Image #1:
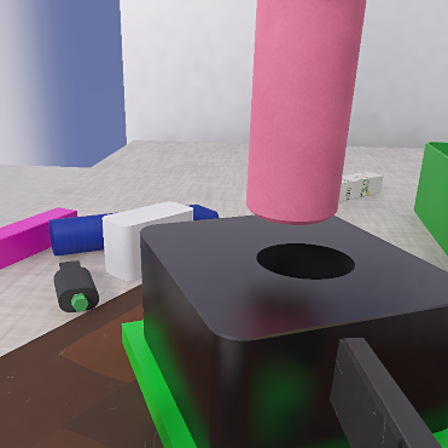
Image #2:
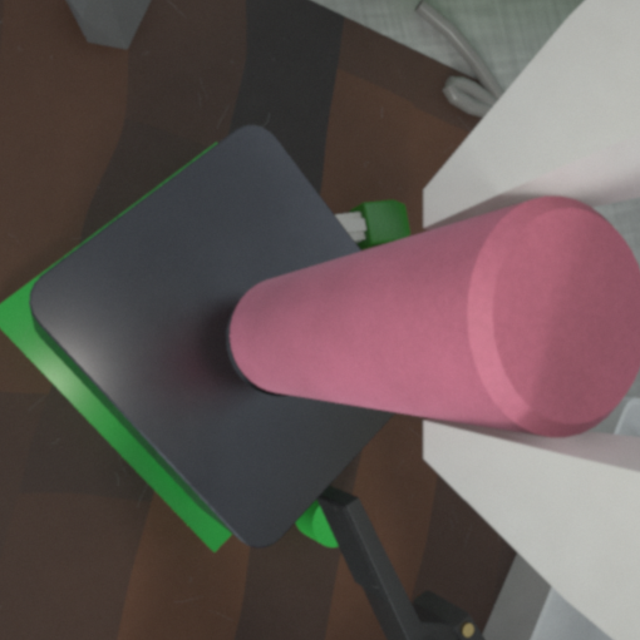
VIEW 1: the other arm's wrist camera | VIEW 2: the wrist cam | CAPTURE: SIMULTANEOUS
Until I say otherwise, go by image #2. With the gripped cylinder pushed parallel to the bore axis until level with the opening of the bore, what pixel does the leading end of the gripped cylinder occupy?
(261, 340)
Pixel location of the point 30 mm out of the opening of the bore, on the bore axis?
(324, 331)
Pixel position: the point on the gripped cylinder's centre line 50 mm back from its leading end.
(383, 328)
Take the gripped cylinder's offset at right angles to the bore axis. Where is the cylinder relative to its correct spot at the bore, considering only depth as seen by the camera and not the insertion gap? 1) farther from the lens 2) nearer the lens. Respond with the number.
2
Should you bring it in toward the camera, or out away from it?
Out away from it
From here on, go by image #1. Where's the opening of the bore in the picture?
(304, 259)
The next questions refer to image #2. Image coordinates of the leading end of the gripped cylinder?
(282, 335)
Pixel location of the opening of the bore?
(281, 339)
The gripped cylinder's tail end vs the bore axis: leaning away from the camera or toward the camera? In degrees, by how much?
away, 1°
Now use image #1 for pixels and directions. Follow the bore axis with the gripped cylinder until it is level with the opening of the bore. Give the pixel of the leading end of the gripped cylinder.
(286, 257)
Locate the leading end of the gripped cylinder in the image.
(290, 210)
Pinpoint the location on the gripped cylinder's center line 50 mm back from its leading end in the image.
(305, 53)
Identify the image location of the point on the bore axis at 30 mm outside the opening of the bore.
(313, 175)
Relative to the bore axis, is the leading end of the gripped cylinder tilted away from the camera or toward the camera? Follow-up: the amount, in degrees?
away, 3°
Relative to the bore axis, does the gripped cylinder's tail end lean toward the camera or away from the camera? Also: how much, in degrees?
toward, 3°
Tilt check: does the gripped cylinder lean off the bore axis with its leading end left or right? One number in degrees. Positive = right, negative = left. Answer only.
-1
